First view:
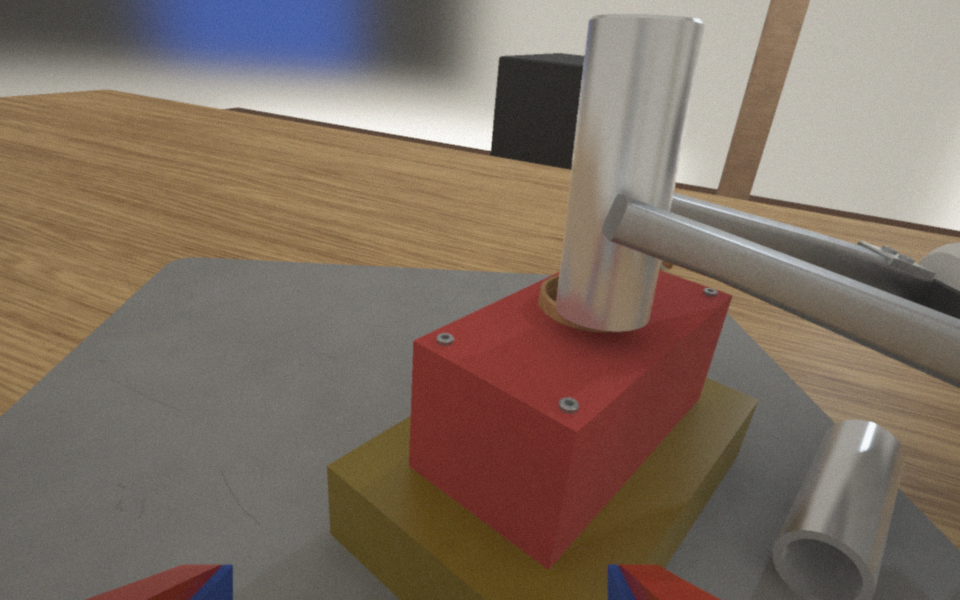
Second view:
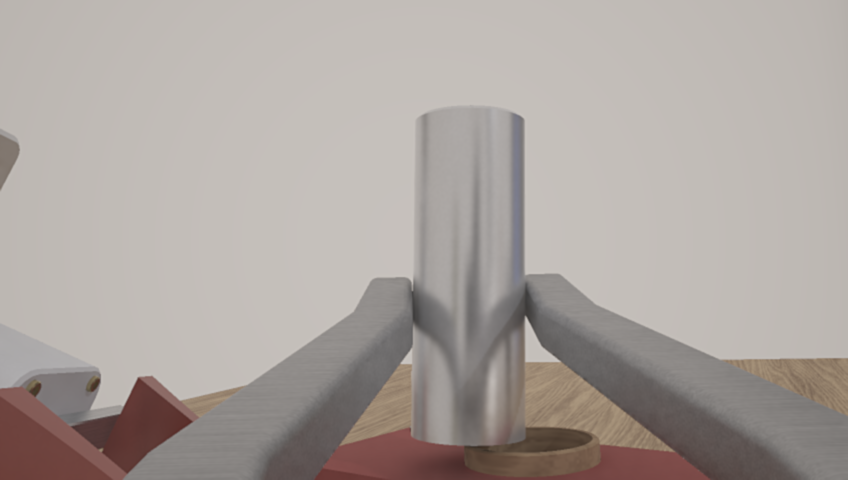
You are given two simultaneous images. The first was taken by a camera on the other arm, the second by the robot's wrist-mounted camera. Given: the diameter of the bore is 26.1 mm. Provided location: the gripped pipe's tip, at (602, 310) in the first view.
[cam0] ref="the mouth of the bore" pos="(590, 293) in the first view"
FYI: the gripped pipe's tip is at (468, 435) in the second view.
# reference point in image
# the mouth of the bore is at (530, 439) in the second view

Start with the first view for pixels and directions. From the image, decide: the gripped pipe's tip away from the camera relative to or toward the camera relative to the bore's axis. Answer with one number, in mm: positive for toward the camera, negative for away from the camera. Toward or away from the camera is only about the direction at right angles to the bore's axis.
13
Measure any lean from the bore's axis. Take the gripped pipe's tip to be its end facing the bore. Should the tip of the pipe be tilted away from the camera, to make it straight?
Yes
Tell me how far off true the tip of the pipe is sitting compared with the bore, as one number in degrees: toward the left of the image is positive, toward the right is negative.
-3°
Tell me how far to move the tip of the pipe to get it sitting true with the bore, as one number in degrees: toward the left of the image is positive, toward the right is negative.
3°
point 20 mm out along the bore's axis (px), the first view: (603, 227)
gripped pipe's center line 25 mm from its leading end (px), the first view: (616, 218)
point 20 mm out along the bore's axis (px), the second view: (524, 345)
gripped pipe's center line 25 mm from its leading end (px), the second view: (468, 317)
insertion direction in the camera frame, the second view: [0.05, 1.00, -0.06]
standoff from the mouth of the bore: 2 mm
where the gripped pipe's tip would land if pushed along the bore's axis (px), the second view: (468, 442)
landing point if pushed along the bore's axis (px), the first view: (601, 315)
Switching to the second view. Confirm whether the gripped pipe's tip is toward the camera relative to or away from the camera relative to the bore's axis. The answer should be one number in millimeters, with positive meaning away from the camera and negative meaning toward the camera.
-2
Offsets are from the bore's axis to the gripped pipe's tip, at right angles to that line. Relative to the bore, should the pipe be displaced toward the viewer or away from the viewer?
Away from the viewer
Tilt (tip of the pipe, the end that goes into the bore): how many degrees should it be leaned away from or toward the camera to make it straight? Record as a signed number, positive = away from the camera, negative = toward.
2°
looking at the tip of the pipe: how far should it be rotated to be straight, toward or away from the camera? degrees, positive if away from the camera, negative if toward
+2°
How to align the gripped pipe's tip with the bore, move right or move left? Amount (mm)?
right, 13 mm
